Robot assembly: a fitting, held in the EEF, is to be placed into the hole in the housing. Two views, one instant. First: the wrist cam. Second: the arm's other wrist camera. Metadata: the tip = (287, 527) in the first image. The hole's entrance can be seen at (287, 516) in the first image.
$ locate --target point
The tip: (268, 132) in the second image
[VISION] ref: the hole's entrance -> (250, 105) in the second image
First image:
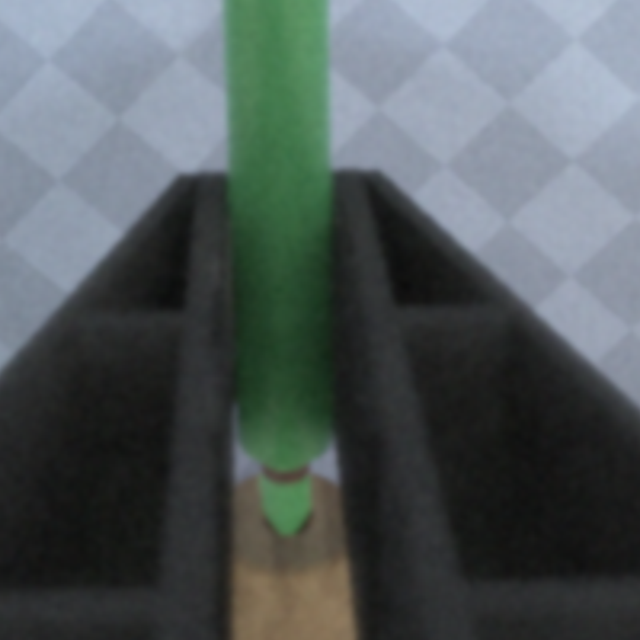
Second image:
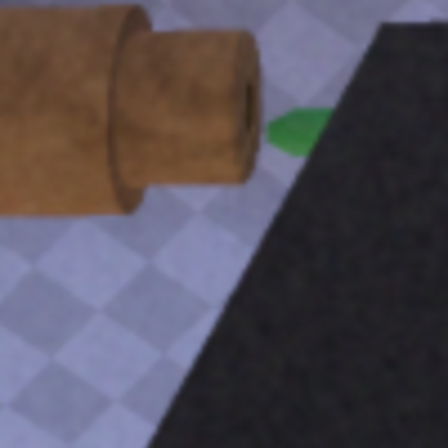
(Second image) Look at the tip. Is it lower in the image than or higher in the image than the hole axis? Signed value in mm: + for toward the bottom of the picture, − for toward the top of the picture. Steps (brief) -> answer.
Tip at (268, 132), hole at (250, 105)
Gap along the axis ≈ 1.9 mm
Pushed straight in, it lands at (242, 133)
Its miss has a component of 27.3 px toward the bottom of the picture
Scale that way ≈ 13.74 px/mm
Offset = 27.3 / 13.74 = 2.0 mm
Answer: 2.0
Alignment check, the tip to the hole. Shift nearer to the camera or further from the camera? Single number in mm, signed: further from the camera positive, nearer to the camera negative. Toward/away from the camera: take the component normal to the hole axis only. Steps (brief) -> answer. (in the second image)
The second image: tip at (268, 132), hole at (250, 105)
The first image: tip at (287, 527), hole at (287, 516)
Let g be the gap along the axis, d the offset away from the second image's camera, and s the offset downward in the second image
s ≈ 2.0 mm
In the second image it looks 1.4 mm out along the axis: 0.98 g + 0.18 d = 1.4
In the first image it looks 0.0 mm across the axis (right is positive): 0.58 d + 0.82 s = 0.0
Solving: g = 1.9 mm, d = -2.8 mm
Answer: 2.8
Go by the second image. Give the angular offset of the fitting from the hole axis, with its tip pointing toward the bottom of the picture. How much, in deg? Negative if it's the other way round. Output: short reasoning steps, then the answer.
Tip at (268, 132)
10 mm back along its center line: (400, 132)
If it were straight, that would be at (401, 130)
The difference has a component of 2.5 px toward the bottom of the picture
At about 14.05 px/mm, that's 2.5 / 14.05 = 0.2 mm
Its rear end leans asin(0.2 / 10) = 1° that way, so its tip points toward the top of the picture
Answer: -1
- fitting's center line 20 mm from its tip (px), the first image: (281, 285)
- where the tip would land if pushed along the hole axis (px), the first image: (287, 549)
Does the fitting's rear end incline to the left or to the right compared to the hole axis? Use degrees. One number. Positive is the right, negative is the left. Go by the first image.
-1
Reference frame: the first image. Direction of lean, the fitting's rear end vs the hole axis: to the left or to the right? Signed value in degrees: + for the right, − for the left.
-1
